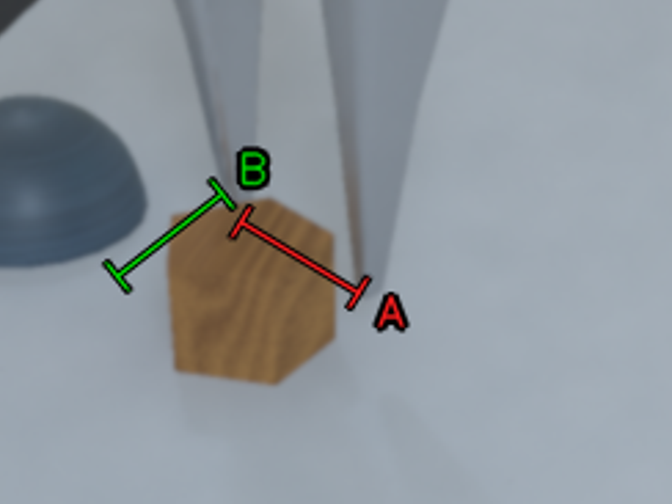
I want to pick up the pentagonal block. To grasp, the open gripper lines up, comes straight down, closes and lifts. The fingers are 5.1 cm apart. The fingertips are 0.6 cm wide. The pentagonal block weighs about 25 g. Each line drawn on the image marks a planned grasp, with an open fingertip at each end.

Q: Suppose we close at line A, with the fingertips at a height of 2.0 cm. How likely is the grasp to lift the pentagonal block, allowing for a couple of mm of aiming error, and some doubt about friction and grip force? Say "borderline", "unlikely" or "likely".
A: likely
